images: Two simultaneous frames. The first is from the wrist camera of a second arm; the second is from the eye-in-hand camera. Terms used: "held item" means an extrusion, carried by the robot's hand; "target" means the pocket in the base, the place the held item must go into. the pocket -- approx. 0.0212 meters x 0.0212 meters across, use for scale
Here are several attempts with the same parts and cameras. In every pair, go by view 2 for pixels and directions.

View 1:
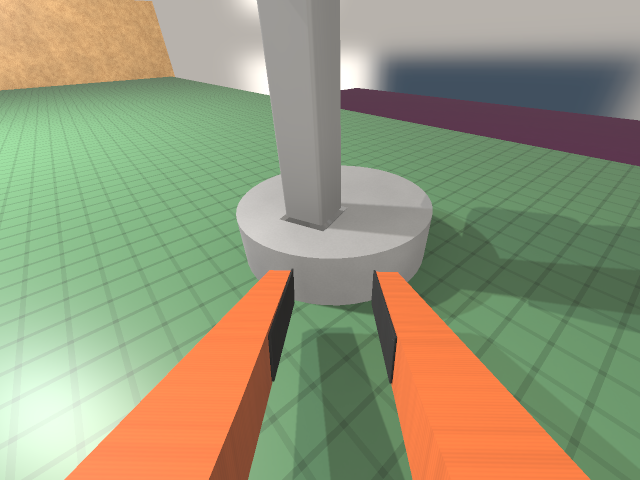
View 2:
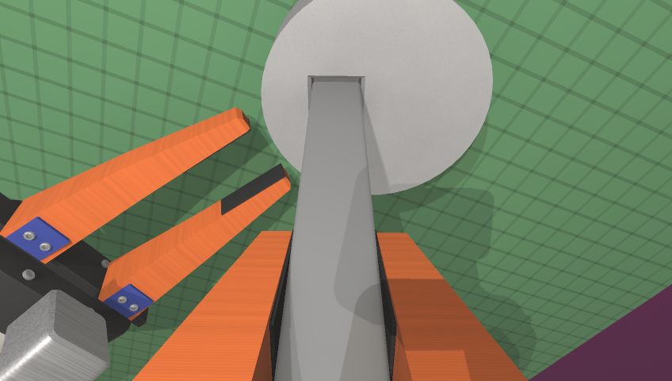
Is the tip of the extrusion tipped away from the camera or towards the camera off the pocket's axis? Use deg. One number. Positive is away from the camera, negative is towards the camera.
0
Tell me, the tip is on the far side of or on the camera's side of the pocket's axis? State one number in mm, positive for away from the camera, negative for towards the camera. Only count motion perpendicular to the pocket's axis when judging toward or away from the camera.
0.0
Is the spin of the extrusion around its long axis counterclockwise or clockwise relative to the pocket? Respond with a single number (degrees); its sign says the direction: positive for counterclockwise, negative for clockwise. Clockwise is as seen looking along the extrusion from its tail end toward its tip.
0
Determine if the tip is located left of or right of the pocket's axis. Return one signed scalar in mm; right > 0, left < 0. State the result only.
0.0
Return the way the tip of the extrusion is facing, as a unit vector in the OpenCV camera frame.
[0.01, -0.63, 0.78]

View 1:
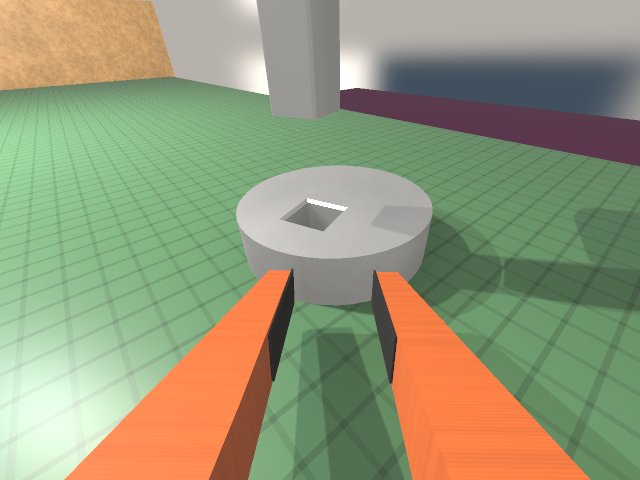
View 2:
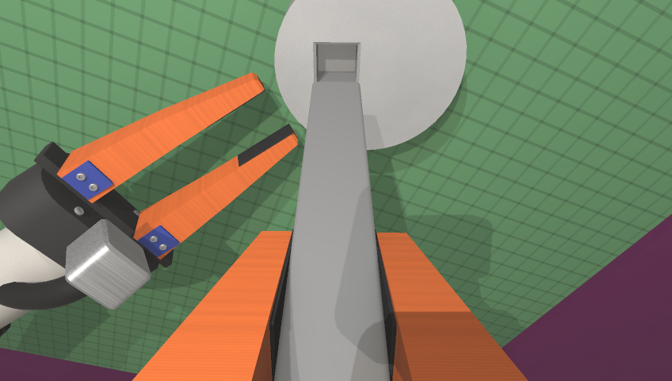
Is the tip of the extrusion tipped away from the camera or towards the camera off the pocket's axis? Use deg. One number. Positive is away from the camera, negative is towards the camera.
0
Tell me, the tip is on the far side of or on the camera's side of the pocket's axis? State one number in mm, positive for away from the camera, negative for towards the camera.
-0.2
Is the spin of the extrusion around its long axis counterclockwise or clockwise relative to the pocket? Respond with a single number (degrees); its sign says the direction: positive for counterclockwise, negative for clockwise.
0
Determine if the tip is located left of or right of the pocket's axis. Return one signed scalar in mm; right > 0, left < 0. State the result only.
0.0
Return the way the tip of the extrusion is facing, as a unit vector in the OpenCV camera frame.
[0.01, -0.63, 0.78]
